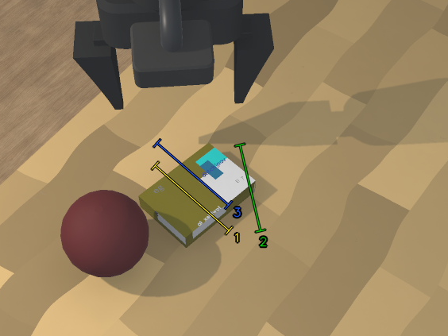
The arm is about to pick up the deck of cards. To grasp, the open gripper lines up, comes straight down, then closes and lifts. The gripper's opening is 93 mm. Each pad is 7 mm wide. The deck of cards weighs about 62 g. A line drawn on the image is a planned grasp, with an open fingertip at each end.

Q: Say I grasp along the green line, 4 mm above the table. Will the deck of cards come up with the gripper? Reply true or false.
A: false
